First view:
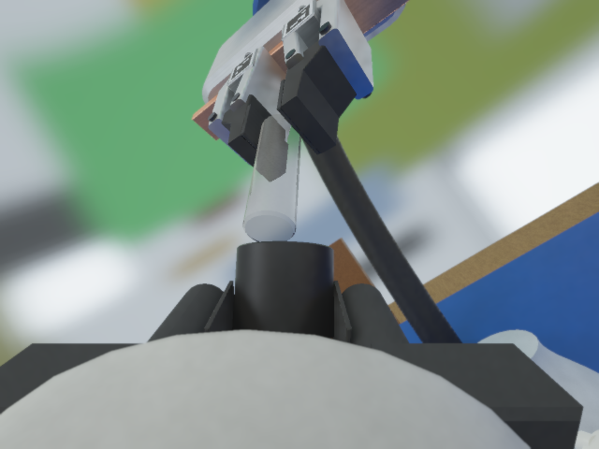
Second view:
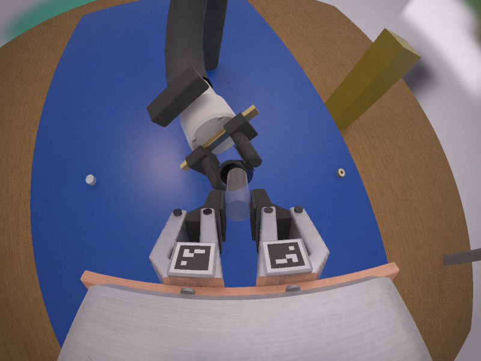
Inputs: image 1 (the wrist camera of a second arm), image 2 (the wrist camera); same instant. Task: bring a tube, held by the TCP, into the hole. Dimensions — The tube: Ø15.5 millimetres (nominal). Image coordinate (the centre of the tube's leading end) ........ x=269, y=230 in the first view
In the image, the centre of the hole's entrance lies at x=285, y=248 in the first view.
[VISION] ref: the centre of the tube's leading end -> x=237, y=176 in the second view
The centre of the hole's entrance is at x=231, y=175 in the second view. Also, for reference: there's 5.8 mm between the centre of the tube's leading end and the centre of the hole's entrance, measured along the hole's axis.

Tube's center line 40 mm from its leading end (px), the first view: x=279, y=144
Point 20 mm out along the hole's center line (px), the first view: x=287, y=179
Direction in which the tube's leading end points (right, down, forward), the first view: [-0.04, 0.78, -0.62]
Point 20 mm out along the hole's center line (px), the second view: x=223, y=177
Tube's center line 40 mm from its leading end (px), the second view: x=237, y=204
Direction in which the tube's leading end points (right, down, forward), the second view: [-0.02, -0.44, 0.90]
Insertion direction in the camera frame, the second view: [0.24, -0.07, 0.97]
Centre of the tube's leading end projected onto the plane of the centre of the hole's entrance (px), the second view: x=238, y=175
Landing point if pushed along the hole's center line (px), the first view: x=268, y=250
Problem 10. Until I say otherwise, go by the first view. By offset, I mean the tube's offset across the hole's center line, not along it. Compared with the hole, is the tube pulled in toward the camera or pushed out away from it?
Pushed out
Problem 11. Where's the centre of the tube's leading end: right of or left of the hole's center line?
Left
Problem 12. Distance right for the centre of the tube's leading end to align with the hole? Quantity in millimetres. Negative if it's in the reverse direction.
+4.7
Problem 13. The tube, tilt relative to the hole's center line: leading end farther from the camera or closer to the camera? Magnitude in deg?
Closer, 26°
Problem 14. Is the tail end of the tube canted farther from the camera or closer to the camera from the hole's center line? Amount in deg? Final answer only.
Farther, 26°
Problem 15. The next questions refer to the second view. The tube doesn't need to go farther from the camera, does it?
Yes, it does.
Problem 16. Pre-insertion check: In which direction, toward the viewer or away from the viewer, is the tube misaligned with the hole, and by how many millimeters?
Toward the viewer, 6.1 mm
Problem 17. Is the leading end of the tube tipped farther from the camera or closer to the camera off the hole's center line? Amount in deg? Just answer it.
Farther, 8°
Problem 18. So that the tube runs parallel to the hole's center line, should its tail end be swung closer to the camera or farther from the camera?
Farther
